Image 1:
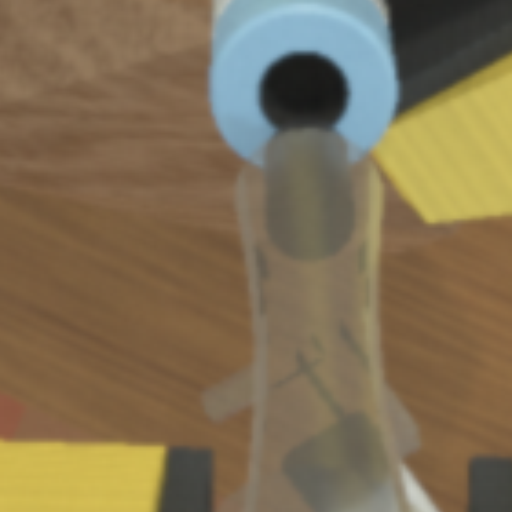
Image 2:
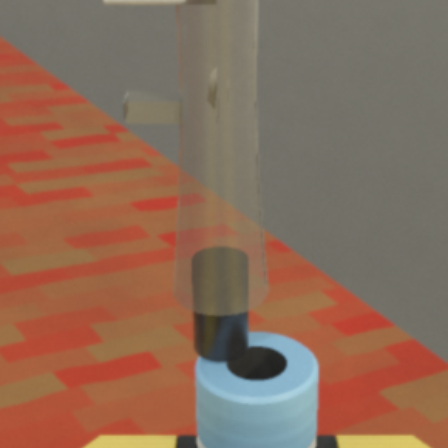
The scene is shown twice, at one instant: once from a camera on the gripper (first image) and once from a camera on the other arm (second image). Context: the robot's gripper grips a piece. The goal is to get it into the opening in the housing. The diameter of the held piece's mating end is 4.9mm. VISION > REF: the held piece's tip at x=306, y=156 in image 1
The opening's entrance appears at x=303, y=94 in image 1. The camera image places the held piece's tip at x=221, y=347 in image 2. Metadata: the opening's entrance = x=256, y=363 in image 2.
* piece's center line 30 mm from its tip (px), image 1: x=321, y=413
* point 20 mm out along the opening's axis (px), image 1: x=312, y=244
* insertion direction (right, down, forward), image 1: [-0.02, -0.27, 0.96]
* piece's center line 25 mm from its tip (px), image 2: x=217, y=79
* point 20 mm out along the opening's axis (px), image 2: x=257, y=150
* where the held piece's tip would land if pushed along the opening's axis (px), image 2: x=221, y=350
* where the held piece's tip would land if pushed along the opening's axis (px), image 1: x=306, y=153
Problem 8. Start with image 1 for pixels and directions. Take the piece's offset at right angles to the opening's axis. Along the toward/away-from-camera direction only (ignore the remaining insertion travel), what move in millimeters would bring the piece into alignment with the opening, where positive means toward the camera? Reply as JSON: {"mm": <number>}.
{"mm": 3.7}
